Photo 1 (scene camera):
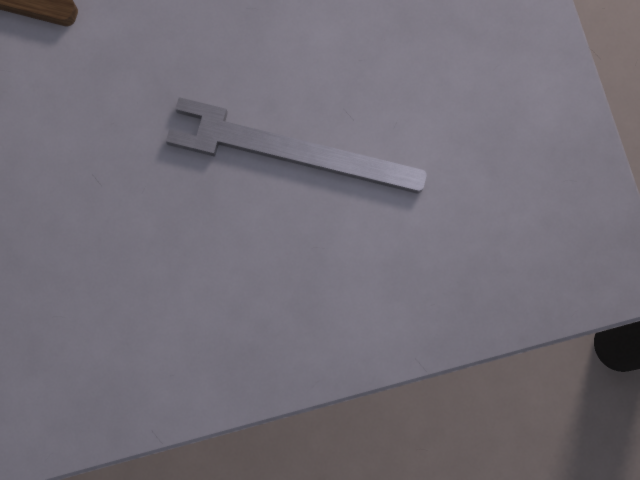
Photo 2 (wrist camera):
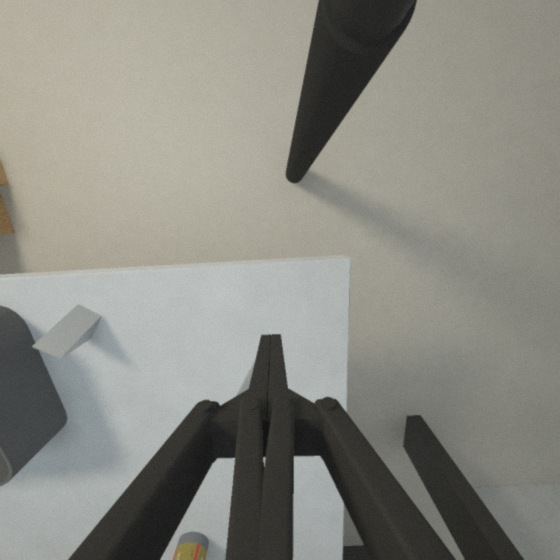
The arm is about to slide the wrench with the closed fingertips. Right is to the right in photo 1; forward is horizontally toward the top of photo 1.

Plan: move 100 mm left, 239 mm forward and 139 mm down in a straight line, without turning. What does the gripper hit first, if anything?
Nothing
